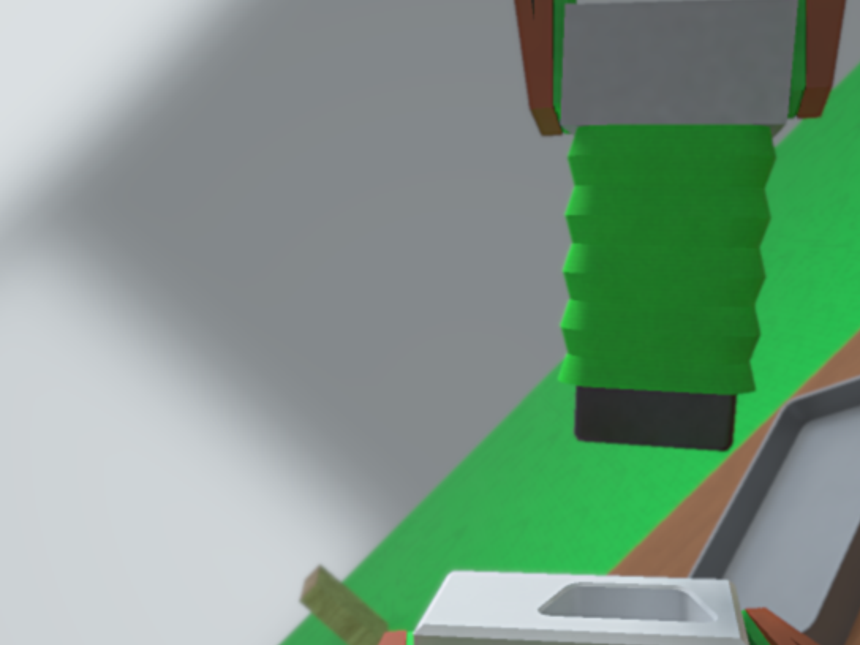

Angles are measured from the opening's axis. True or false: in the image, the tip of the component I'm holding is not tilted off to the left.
False
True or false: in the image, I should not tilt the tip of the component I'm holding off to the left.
True
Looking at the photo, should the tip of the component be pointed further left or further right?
It should be pointed further right.
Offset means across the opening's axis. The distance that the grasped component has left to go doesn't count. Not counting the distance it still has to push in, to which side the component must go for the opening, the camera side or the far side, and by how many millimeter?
To the camera side, 11.4 mm.
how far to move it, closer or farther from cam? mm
closer, 11.4 mm
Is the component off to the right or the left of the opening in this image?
The right
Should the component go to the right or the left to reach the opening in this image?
The left
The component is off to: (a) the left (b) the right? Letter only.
b
